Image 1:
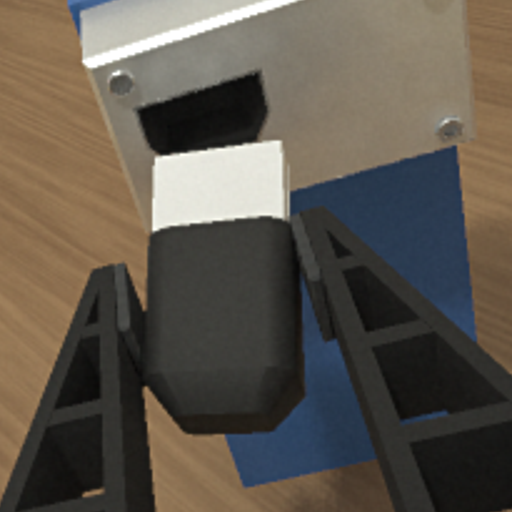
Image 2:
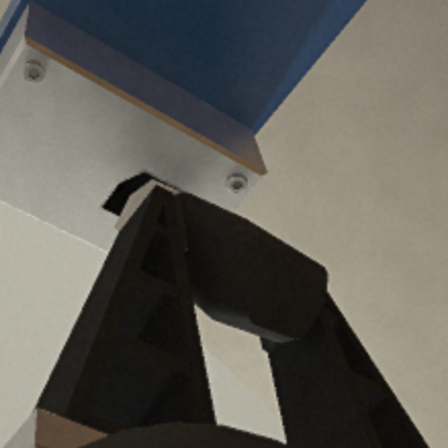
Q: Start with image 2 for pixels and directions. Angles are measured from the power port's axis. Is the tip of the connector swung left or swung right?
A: It's swung left.
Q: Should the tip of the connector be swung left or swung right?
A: It should be swung right.
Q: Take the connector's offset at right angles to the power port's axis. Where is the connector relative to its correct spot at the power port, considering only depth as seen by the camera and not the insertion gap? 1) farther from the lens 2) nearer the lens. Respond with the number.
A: 2
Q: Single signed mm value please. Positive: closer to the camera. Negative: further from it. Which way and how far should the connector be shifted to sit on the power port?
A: -3.9
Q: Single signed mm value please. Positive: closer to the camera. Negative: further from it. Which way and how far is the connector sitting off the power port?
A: 3.9
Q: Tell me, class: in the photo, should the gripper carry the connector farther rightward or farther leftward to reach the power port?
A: It should carry it farther leftward.
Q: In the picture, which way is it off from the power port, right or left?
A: right
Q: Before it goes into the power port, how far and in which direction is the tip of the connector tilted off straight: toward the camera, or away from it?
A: 9° away from the camera
